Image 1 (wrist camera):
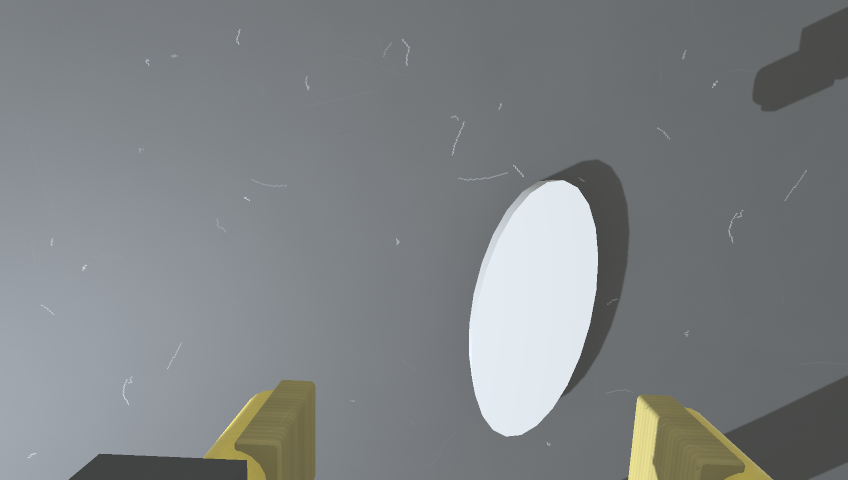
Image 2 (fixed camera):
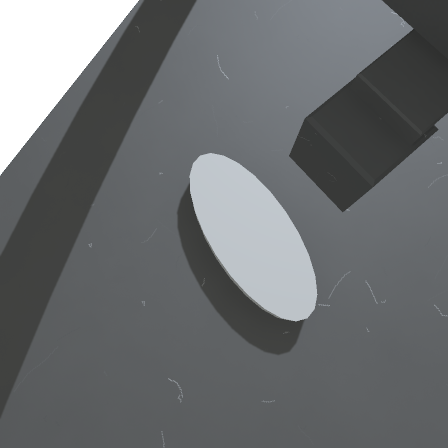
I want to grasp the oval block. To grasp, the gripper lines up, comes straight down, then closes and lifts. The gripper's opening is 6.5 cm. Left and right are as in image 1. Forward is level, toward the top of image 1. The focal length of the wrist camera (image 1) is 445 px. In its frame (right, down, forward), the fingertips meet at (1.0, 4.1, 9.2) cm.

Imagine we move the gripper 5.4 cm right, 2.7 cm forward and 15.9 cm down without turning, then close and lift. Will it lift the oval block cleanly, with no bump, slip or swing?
Yes.

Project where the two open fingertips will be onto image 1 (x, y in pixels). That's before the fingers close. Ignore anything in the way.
(488, 222) and (607, 226)
